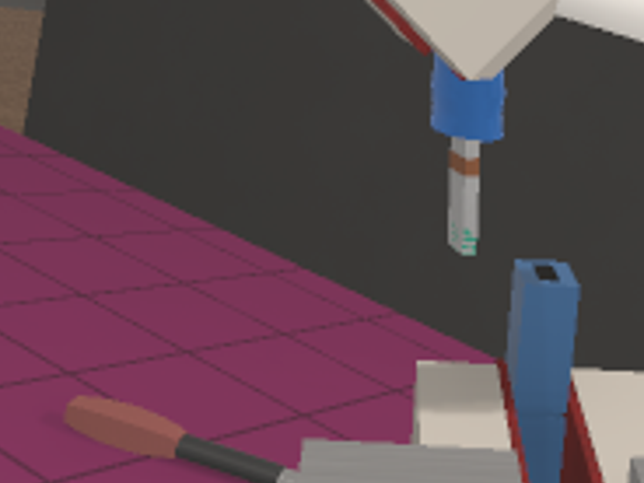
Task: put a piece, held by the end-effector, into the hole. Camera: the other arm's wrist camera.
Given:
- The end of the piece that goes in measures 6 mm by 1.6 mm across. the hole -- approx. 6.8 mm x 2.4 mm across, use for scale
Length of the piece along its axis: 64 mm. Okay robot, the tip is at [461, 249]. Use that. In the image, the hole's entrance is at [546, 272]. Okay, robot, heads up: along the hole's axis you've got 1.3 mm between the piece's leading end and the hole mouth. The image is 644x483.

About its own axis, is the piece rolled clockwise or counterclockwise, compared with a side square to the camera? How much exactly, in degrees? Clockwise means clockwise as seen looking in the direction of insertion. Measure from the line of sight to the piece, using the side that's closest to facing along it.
Unclear from this view: somewhere between 10° clockwise and 21° counterclockwise. I'd look again from closer, or from another side.
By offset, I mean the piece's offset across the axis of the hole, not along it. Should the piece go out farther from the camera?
No
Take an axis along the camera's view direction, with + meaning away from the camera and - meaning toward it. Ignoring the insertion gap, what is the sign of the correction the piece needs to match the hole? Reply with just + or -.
-
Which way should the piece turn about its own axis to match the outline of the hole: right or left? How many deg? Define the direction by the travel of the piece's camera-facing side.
Hard to tell from this view: somewhere between 22° left and 9° right. A closer look or another angle would help.
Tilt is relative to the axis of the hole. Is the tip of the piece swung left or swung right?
It's swung right.
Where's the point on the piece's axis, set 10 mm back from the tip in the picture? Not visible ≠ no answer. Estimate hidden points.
[464, 160]
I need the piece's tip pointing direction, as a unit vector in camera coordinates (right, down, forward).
[-0.02, 0.95, 0.30]
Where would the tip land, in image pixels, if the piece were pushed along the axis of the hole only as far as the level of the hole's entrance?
[461, 260]
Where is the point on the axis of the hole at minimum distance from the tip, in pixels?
[547, 261]
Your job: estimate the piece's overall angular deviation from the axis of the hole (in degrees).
2
